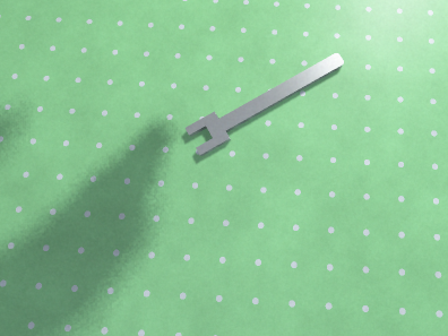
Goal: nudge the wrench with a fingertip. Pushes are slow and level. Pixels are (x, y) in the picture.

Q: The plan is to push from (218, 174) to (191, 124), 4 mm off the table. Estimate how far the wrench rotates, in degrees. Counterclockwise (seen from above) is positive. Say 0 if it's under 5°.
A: -23
